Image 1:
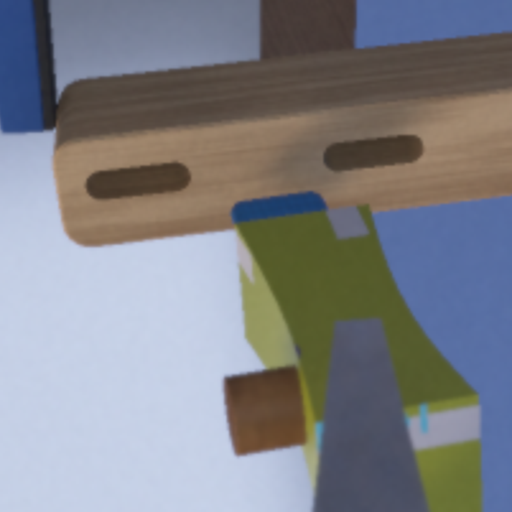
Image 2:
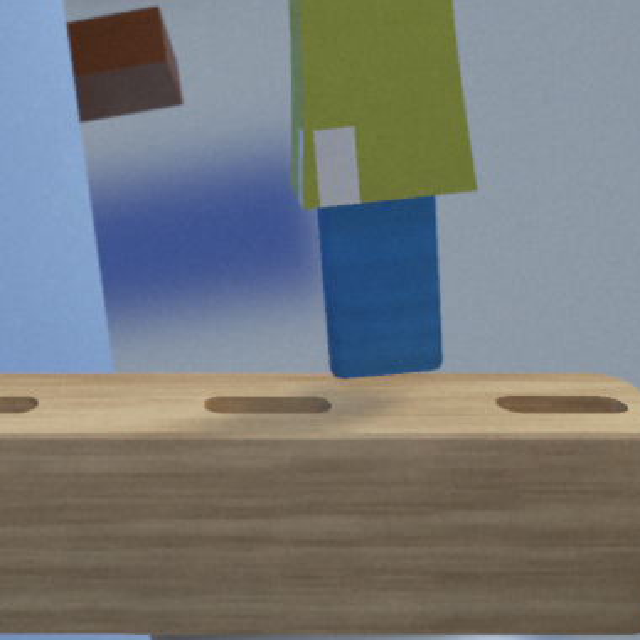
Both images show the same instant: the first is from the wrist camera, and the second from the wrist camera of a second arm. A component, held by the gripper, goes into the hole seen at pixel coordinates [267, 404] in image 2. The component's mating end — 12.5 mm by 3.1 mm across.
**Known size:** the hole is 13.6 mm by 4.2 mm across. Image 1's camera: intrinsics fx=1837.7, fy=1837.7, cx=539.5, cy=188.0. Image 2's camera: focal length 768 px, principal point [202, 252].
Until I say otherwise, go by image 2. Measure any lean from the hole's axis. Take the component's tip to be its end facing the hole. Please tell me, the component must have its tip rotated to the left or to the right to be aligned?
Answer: To the left.
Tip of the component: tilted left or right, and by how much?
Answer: Right by 6°
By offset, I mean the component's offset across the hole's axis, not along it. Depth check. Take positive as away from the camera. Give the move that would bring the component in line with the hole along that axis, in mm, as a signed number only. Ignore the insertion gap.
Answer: -7.5
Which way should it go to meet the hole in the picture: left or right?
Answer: Left
